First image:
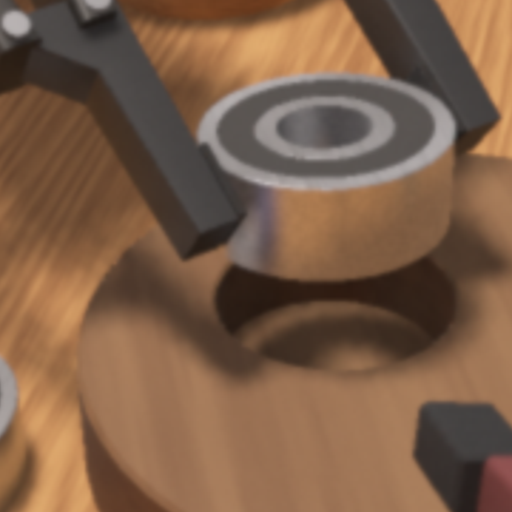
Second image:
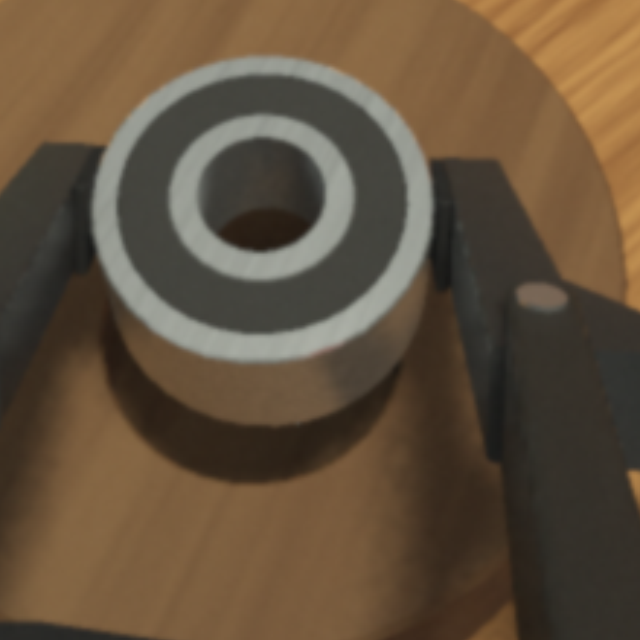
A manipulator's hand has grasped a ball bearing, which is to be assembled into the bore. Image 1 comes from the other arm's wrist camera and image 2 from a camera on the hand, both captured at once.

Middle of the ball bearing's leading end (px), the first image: [323, 215]
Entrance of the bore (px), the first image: [334, 294]
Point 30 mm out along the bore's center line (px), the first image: [339, 150]
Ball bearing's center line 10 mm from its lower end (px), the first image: [323, 164]
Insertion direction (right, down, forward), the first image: [0.11, 0.78, 0.62]
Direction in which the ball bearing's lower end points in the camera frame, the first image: [0.12, 0.81, 0.57]
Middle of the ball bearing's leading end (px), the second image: [267, 261]
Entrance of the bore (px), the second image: [251, 325]
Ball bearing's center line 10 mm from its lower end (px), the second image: [263, 222]
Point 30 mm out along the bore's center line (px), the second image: [245, 203]
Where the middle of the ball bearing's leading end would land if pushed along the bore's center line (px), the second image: [269, 330]
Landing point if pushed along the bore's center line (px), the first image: [320, 297]

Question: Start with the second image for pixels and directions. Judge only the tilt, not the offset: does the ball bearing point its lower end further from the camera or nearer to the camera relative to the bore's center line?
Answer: Further

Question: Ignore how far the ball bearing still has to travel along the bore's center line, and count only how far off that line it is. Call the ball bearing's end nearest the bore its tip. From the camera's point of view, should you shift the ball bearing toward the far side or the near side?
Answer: The far side

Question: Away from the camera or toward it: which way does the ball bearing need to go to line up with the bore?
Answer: away

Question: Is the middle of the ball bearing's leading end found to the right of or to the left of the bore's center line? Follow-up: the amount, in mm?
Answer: 2.4 mm right

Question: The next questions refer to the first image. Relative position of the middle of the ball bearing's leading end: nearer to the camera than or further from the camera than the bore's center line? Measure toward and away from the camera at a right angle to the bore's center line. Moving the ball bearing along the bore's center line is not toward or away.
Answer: Nearer

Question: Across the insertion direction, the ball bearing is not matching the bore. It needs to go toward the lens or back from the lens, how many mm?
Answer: Back from the lens, 1.0 mm.
